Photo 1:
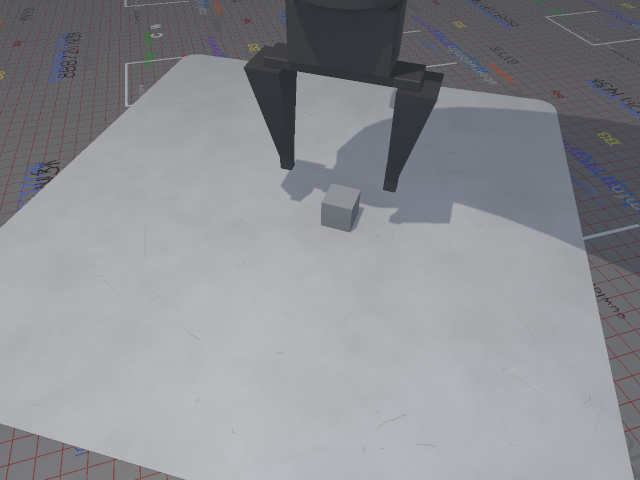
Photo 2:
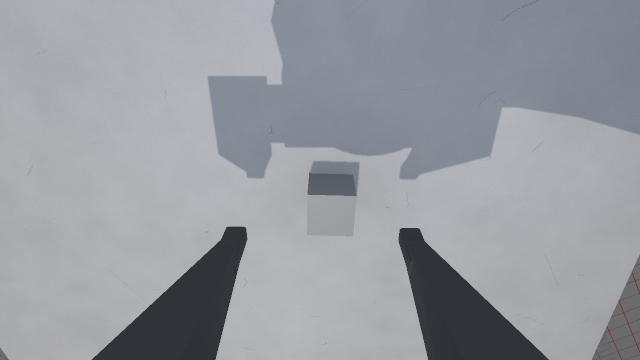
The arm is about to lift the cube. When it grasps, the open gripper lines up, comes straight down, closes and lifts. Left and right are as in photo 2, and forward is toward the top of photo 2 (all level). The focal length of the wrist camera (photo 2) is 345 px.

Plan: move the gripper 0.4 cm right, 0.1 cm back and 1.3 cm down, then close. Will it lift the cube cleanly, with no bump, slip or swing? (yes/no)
no

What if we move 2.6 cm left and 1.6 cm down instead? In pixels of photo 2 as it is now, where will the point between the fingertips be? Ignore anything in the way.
(270, 214)

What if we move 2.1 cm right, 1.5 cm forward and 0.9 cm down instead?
(368, 195)

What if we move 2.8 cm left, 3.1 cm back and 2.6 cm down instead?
(271, 250)

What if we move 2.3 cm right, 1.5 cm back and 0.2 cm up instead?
(372, 263)

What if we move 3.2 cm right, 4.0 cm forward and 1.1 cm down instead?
(398, 140)

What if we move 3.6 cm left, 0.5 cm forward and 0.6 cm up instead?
(237, 232)
